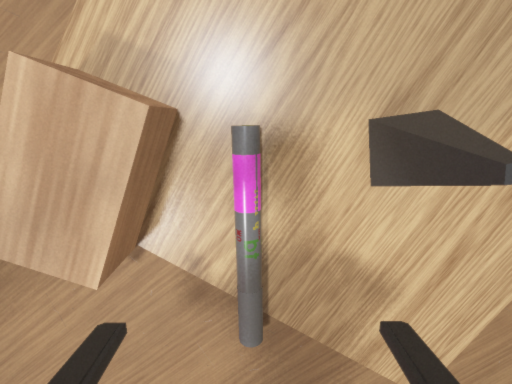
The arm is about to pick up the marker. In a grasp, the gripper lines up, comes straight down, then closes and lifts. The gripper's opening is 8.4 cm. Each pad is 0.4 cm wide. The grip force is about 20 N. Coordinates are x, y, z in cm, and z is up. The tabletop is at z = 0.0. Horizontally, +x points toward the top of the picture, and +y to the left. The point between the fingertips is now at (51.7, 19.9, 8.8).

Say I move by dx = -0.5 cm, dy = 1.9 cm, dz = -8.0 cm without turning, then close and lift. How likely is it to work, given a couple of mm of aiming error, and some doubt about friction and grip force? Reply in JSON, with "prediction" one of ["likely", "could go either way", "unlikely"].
{"prediction": "could go either way"}
